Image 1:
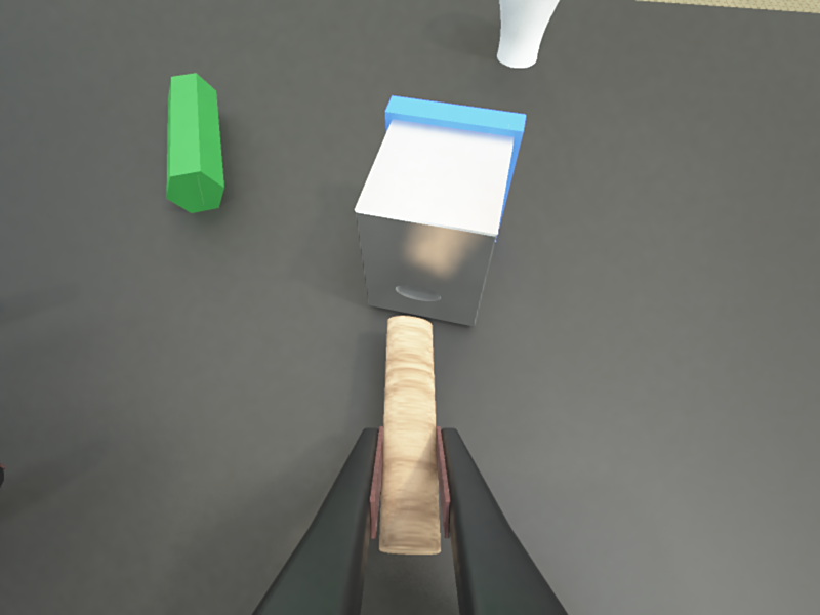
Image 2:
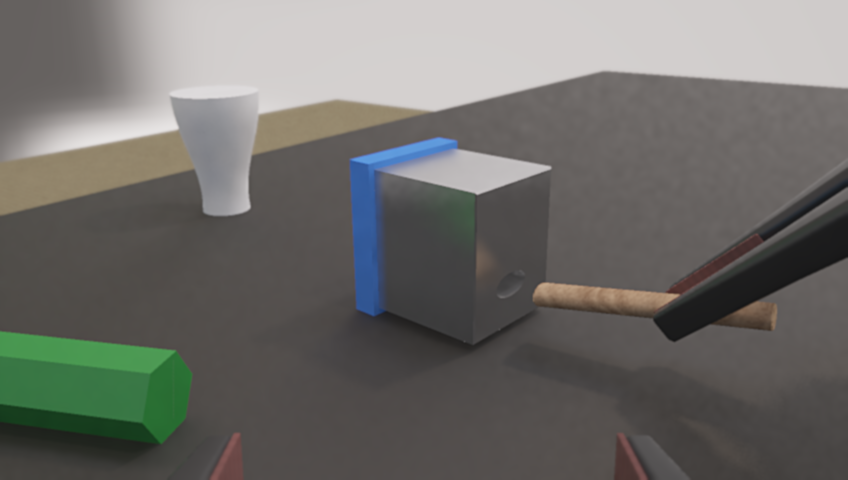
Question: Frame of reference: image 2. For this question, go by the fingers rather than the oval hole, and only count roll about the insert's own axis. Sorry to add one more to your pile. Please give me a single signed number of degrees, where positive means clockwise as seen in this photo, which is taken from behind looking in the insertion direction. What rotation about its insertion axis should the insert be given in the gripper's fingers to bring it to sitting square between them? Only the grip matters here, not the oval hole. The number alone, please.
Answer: -14.0
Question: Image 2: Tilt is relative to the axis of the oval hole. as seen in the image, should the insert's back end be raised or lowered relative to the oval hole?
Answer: it should be lowered.
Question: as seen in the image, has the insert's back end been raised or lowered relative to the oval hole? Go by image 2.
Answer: it's been raised.
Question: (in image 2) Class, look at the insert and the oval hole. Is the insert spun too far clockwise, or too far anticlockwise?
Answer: clockwise
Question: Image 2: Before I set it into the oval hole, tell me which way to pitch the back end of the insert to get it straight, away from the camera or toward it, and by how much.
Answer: Toward the camera by 9.1°
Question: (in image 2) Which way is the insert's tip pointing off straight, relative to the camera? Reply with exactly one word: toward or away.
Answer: toward
